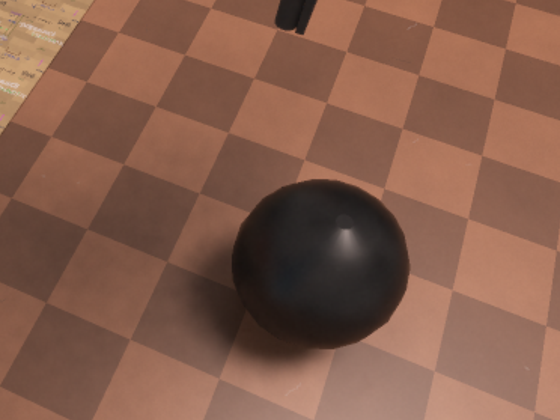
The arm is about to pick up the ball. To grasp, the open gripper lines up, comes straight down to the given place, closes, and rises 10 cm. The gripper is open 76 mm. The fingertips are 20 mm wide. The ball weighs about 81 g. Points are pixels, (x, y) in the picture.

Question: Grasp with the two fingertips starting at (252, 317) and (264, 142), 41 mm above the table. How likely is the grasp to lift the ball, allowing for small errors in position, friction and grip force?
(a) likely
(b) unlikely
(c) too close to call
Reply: c
